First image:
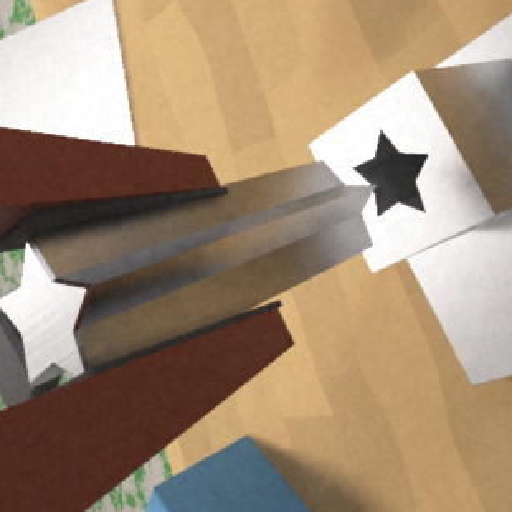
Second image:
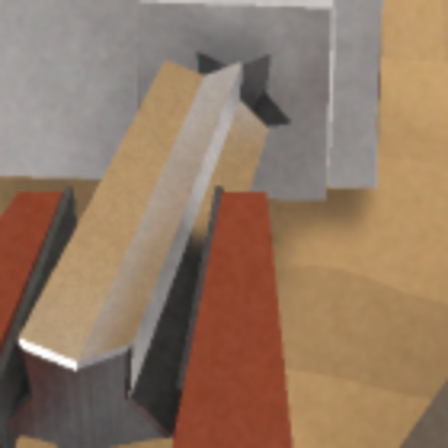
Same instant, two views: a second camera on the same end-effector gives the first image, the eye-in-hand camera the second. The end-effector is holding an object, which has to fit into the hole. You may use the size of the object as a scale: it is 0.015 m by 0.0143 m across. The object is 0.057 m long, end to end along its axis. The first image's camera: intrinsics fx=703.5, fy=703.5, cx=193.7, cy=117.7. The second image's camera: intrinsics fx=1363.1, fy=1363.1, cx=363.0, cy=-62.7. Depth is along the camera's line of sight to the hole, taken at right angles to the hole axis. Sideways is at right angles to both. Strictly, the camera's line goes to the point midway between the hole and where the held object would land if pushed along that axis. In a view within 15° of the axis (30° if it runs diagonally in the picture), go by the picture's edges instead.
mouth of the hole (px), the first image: (391, 176)
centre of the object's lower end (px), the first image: (337, 208)
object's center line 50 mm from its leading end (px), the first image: (100, 297)
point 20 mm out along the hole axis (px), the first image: (311, 199)
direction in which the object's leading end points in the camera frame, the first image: [0.63, -0.08, 0.77]
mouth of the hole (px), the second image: (233, 102)
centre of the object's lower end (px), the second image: (206, 107)
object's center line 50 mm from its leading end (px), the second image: (102, 357)
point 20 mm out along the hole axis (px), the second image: (216, 145)
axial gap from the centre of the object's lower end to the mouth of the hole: 12.9 mm
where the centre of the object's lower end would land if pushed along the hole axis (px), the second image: (218, 82)
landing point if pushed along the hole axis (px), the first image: (386, 193)
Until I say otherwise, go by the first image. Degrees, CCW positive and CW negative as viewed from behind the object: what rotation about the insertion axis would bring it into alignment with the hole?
-2°
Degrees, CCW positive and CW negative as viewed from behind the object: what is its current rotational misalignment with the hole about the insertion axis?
2°
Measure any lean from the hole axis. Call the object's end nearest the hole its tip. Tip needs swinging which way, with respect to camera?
Toward the camera.
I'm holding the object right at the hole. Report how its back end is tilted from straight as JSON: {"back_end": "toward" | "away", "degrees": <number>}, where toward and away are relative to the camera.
{"back_end": "toward", "degrees": 11}
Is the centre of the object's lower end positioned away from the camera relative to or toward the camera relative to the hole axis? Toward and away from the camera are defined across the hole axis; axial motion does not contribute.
away
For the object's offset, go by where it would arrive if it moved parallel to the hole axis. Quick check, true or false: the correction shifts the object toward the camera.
True
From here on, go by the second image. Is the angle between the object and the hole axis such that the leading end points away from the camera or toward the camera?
toward
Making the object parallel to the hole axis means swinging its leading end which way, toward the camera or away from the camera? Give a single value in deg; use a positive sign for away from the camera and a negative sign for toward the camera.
11
